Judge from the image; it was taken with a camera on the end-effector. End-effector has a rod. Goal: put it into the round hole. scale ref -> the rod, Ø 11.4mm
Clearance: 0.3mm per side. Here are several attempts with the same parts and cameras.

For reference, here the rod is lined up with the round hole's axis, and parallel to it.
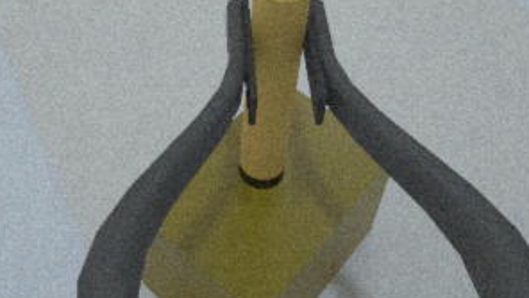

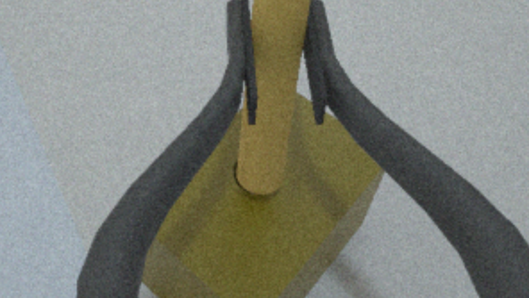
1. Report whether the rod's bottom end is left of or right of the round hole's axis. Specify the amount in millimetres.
1.1 mm right
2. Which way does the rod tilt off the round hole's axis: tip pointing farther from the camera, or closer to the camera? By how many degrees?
11 degrees closer
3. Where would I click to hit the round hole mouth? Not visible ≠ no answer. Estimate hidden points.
[256, 172]
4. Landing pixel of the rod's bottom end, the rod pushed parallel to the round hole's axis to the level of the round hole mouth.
[257, 189]
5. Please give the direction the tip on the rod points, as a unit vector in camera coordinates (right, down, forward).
[-0.03, 0.82, 0.57]

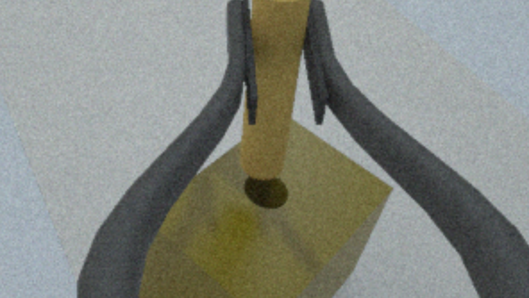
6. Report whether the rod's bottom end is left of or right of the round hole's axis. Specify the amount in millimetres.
3.1 mm left
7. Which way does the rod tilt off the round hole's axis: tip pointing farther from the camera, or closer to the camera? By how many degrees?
10 degrees farther
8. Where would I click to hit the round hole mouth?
[266, 190]
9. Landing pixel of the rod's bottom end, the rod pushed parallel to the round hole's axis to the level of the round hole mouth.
[254, 187]
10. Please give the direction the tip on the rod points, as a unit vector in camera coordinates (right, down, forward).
[0.00, 0.74, 0.67]

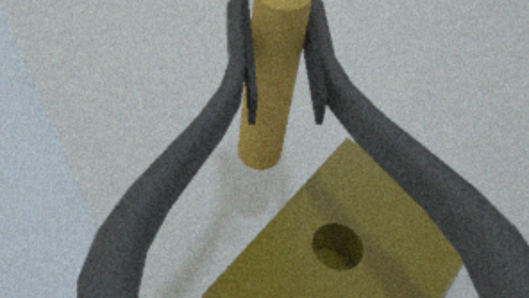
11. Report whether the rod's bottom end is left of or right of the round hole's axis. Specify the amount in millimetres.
22.8 mm left
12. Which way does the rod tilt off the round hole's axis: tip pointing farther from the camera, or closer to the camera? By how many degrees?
4 degrees farther
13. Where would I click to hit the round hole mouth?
[337, 246]
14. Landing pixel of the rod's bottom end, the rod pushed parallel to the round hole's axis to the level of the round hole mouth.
[258, 158]
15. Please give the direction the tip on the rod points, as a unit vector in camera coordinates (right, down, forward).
[-0.01, 0.69, 0.72]

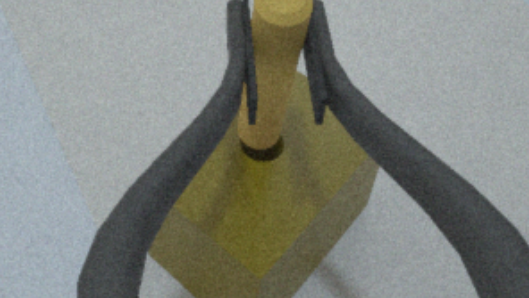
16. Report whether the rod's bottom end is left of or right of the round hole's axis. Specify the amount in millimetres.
1.3 mm left
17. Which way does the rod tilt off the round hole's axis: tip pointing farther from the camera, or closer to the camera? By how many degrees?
13 degrees farther
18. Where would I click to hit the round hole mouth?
[262, 143]
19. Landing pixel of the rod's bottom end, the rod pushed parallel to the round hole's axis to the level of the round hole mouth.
[257, 139]
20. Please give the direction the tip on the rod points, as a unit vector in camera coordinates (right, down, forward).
[0.00, 0.57, 0.82]

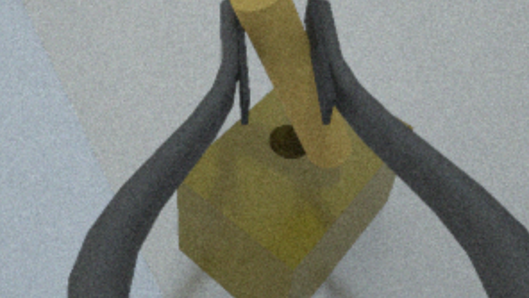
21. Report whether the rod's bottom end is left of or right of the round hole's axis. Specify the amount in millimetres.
11.0 mm right
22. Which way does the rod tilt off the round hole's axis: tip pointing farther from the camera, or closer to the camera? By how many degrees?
9 degrees farther
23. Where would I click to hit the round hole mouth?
[289, 141]
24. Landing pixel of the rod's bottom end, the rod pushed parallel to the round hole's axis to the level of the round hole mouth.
[323, 181]
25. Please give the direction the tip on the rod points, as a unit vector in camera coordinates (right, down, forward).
[0.37, 0.67, 0.65]

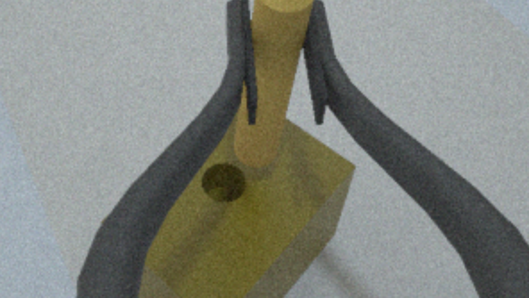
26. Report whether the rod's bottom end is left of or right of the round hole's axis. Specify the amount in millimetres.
7.5 mm right
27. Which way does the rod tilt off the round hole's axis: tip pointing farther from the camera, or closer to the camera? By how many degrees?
3 degrees farther
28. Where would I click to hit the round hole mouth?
[223, 182]
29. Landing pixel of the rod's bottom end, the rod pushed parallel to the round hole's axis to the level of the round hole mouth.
[252, 170]
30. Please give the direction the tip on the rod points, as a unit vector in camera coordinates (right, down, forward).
[-0.03, 0.68, 0.74]
